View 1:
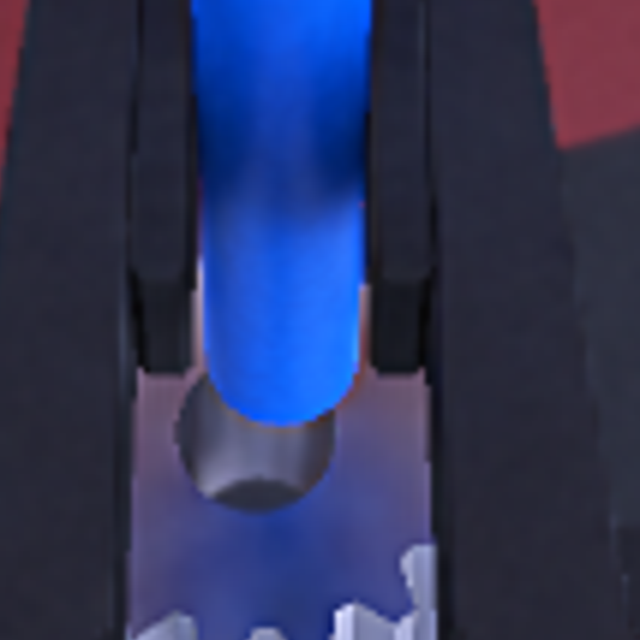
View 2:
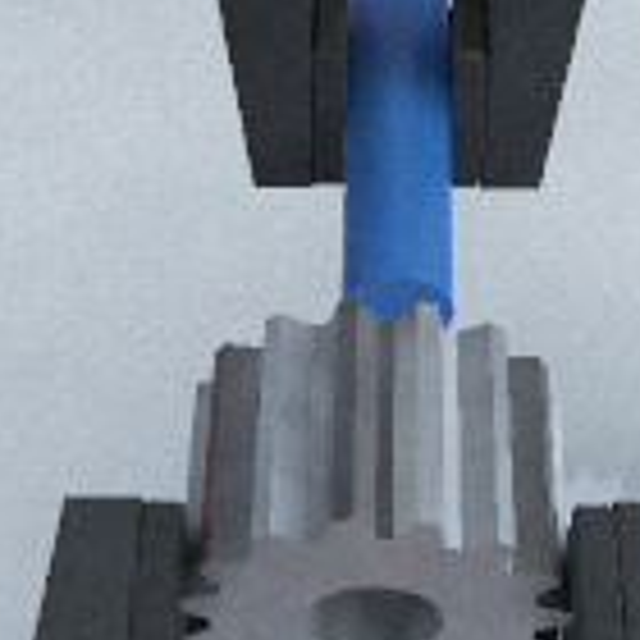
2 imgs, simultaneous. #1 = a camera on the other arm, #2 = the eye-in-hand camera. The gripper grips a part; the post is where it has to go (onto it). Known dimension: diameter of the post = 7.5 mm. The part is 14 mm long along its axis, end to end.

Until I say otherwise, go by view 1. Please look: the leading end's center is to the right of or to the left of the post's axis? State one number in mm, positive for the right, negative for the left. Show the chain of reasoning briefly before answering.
Leading end at [256, 430], post at [281, 349]
Gap along the axis ≈ 7.4 mm
Pushed straight on, it lands at [255, 355]
Its miss has a component of 25.5 px to the left
Scale that way ≈ 20.55 px/mm
Offset = 25.5 / 20.55 = 1.2 mm
So: -1.2
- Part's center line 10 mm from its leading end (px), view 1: [257, 518]
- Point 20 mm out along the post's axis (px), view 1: [281, 540]
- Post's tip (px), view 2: [397, 312]
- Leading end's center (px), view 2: [377, 406]
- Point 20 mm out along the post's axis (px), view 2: [395, 593]
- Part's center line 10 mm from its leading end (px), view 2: [375, 553]
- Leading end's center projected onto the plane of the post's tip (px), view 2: [378, 309]
